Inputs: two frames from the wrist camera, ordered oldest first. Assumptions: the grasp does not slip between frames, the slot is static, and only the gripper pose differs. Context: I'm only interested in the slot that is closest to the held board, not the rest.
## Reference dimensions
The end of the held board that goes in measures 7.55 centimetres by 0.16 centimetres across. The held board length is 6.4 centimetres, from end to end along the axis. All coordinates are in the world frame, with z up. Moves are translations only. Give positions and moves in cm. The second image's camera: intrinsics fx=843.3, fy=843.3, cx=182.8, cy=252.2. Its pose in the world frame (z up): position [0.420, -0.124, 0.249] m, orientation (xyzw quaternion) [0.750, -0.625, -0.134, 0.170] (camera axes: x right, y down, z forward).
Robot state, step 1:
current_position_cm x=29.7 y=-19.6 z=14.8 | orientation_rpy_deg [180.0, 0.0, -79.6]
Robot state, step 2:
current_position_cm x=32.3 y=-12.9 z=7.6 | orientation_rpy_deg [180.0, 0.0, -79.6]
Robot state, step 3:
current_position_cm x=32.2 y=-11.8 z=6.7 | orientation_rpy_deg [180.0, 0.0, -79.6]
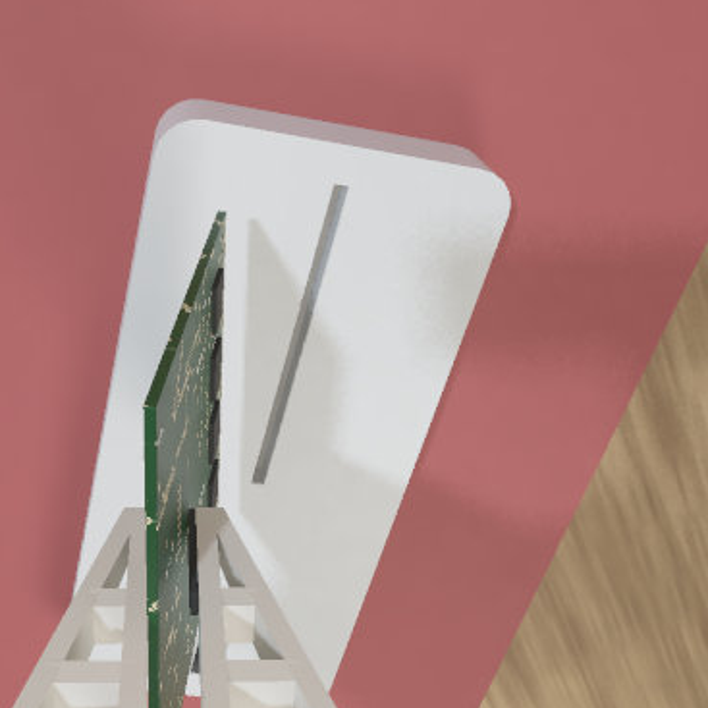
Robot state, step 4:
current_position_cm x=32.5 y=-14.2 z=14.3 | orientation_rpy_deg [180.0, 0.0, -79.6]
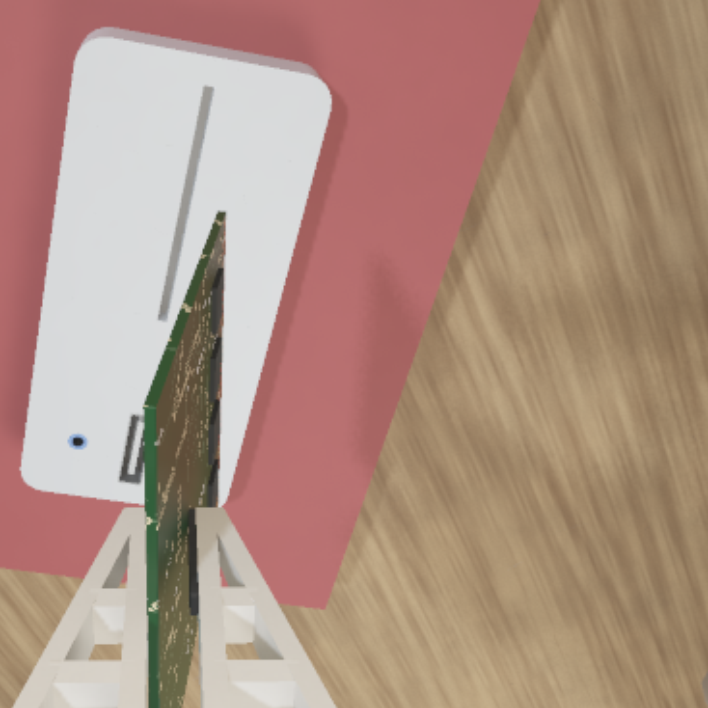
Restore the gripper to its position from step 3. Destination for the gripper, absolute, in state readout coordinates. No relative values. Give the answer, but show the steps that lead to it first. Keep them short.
Now at x=32.5 y=-14.2 z=14.3
Move by x=-0.3 y=2.4 z=-7.6
x: 32.5 - 0.3 = 32.2
y: -14.2 + 2.4 = -11.8
z: 14.3 - 7.6 = 6.7
So: x=32.2 y=-11.8 z=6.7
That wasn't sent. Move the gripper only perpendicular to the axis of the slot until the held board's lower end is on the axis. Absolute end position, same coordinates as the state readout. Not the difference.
x=32.5 y=-13.6 z=14.3
